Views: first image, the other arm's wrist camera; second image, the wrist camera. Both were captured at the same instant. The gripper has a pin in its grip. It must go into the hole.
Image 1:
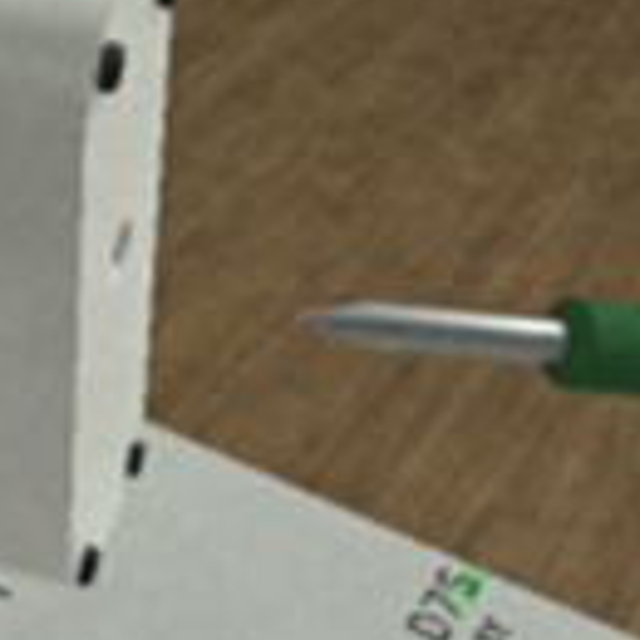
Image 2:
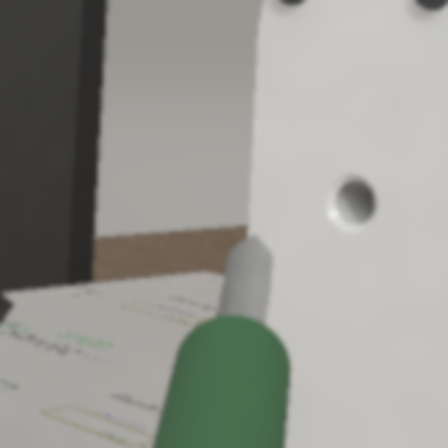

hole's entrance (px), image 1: [121, 252]
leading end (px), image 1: [300, 316]
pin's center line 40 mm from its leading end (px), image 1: [602, 346]
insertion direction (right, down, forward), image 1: [-0.95, -0.20, 0.22]
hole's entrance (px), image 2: [351, 203]
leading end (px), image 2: [255, 237]
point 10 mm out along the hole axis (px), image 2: [314, 209]
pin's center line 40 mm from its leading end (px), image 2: [228, 393]
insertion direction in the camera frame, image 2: [0.50, 0.06, 0.86]
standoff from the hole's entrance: 21 mm
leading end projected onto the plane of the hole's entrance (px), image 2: [340, 221]
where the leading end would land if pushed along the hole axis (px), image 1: [116, 278]

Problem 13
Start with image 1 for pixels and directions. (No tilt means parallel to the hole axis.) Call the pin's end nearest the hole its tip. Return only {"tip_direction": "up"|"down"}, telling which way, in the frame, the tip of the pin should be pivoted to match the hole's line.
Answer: {"tip_direction": "up"}

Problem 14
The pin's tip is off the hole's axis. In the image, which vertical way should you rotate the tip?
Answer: Up

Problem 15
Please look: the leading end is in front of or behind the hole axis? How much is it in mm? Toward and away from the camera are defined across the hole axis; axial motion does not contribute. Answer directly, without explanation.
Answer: 0 mm

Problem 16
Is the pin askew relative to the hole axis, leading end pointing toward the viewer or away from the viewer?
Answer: toward

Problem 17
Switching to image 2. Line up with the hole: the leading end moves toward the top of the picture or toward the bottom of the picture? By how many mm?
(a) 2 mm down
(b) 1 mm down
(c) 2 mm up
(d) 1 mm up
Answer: c

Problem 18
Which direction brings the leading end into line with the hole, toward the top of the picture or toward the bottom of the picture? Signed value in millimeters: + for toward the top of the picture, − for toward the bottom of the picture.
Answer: +2

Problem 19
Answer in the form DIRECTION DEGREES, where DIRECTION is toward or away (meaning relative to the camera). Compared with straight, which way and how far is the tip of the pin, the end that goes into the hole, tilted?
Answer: away 25

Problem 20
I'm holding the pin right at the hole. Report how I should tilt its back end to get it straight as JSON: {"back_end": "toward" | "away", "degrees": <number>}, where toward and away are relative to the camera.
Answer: {"back_end": "away", "degrees": 25}
